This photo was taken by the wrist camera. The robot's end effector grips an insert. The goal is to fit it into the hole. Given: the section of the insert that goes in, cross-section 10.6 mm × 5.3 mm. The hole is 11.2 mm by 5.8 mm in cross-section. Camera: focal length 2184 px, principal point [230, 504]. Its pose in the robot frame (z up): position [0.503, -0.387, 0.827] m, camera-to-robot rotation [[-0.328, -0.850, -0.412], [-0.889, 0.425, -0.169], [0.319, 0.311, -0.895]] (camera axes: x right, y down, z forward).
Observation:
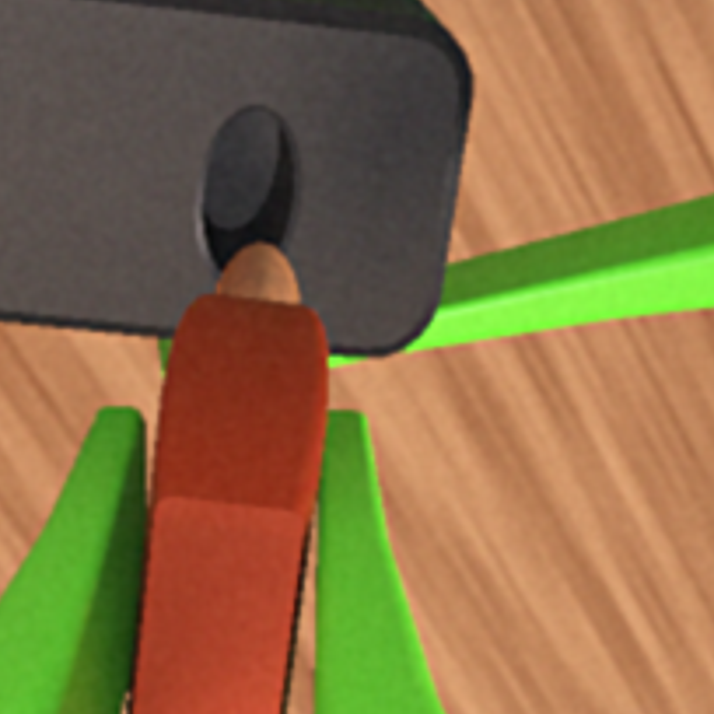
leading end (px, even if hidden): [252, 334]
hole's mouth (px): [248, 199]
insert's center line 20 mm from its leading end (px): [238, 448]
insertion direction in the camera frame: [-0.05, -0.36, 0.93]
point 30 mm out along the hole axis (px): [281, 334]
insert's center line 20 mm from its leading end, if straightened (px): [277, 456]
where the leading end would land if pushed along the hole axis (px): [234, 245]
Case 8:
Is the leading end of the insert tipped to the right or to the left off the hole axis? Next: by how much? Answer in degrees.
5 deg right
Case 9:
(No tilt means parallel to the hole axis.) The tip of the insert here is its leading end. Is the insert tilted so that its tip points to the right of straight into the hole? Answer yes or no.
yes
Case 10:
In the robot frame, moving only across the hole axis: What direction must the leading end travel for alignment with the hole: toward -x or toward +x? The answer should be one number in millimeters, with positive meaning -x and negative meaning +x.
-2.6
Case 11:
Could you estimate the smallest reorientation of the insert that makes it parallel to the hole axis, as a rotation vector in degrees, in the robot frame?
[5, -3, 0]
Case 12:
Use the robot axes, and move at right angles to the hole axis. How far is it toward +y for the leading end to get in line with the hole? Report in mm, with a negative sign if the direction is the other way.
-1.8
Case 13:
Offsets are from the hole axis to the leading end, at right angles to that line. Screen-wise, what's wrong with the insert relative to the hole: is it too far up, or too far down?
It's too far down on the screen.
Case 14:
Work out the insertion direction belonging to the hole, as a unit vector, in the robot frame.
[-0.06, -0.27, -0.96]
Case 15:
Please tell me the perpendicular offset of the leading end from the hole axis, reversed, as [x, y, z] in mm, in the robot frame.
[2.6, -1.8, 0.3]
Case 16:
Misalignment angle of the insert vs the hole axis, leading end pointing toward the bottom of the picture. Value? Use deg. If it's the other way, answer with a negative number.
1
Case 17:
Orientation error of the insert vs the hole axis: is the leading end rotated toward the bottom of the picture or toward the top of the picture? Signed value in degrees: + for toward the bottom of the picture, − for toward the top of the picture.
1
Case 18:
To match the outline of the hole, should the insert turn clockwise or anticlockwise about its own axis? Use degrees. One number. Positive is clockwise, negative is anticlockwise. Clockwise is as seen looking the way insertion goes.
0
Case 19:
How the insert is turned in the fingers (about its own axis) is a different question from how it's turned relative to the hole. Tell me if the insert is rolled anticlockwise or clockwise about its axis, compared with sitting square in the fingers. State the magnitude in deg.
6 deg clockwise
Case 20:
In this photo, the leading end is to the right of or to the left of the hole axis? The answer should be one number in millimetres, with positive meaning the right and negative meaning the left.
-0.9
